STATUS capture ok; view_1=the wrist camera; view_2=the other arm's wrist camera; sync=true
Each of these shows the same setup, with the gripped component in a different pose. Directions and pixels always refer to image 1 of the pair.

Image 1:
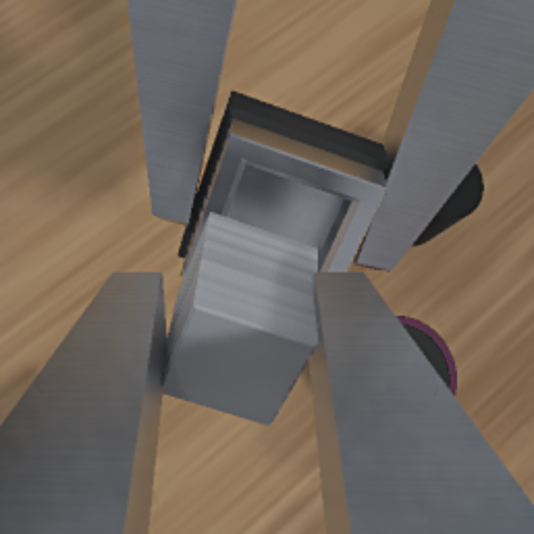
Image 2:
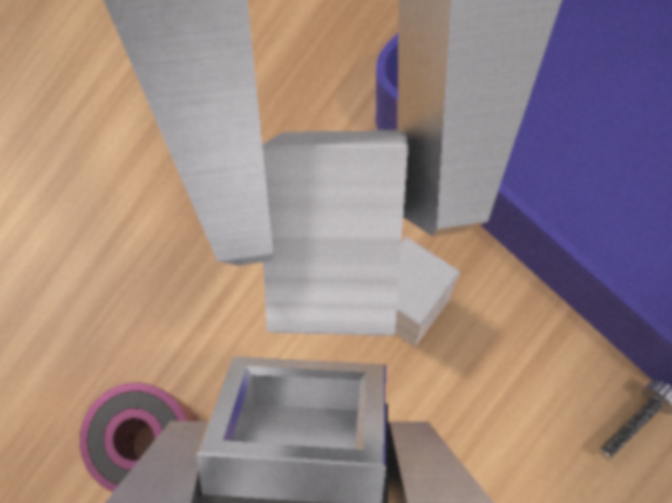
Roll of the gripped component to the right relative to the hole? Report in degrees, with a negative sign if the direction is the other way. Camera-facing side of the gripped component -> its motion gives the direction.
1
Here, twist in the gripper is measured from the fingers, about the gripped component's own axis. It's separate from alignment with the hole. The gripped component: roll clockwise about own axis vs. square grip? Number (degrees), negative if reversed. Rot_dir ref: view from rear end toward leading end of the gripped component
20
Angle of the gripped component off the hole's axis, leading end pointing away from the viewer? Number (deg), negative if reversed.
-8
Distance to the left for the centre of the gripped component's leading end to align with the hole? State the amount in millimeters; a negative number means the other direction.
-6.0

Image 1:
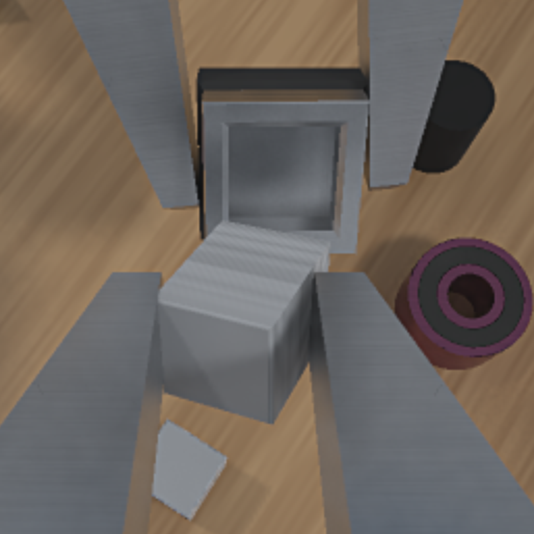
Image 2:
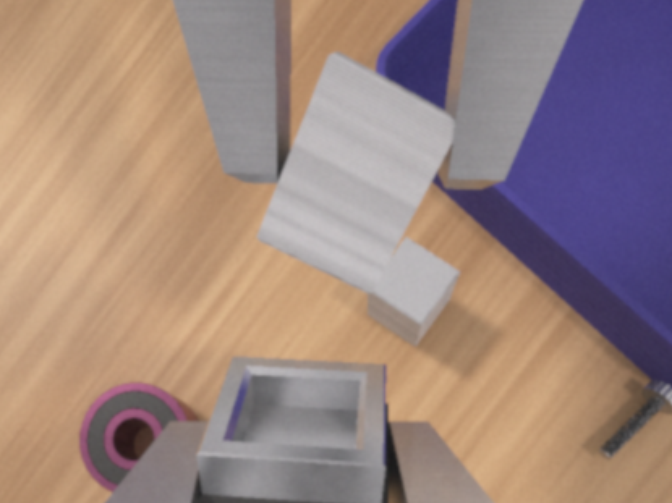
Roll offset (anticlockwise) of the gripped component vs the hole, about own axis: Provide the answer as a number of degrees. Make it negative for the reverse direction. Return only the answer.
0
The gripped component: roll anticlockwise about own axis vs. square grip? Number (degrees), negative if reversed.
2
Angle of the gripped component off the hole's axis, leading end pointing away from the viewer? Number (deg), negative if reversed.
-4
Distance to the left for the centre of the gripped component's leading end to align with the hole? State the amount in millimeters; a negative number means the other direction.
-3.3

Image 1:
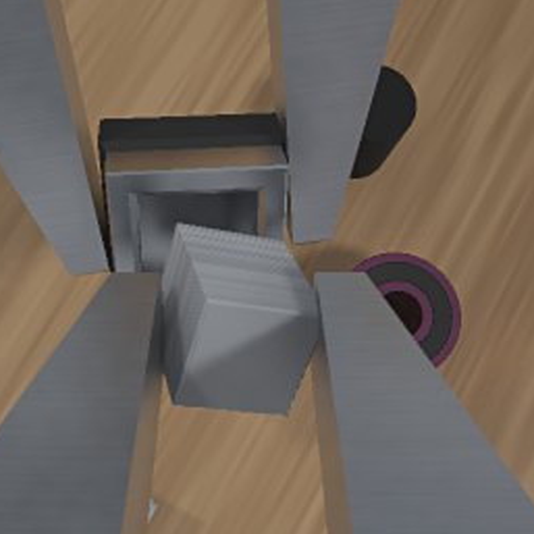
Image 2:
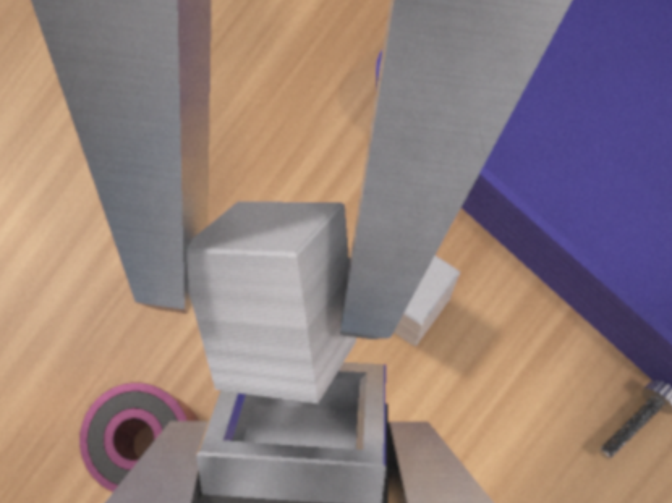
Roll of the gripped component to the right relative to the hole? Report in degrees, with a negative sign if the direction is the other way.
17
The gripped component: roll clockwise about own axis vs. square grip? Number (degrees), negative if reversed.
17
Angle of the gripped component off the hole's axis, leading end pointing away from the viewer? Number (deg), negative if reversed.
0
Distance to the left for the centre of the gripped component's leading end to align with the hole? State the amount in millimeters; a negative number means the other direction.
2.1
